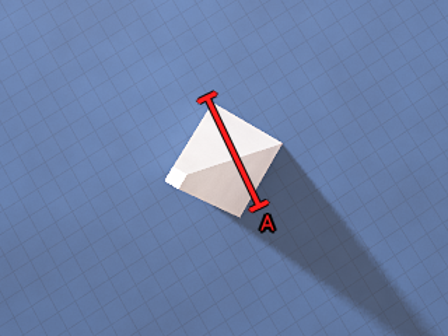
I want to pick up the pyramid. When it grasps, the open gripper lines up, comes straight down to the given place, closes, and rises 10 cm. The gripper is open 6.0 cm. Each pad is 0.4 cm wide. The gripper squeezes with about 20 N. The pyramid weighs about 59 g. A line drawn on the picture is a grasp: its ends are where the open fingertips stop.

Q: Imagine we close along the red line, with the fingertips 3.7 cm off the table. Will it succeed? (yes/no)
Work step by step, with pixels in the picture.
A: Open fingertips: (207, 97) and (258, 206)
Way in: clear.
The fingers overlap it by 1.6 cm from their tips.
They only catch its edge, so the first finger pushes it aside.
Answer: no
